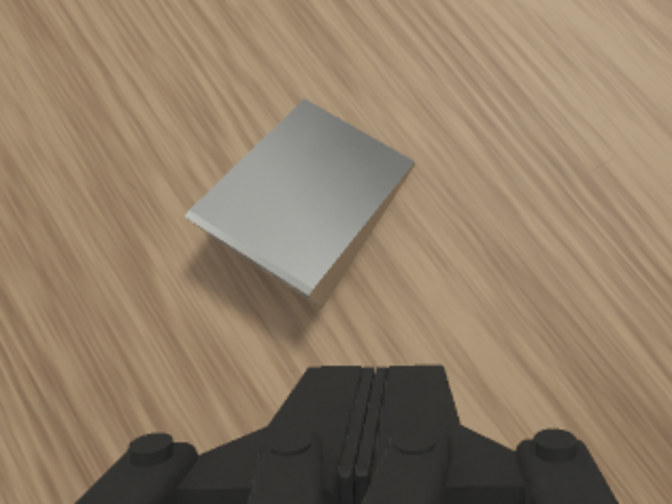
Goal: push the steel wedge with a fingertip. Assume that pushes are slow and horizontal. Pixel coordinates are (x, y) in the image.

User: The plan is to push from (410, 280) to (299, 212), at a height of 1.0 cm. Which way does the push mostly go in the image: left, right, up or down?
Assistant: left

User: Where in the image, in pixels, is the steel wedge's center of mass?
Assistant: (296, 211)

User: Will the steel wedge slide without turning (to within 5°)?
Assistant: Yes
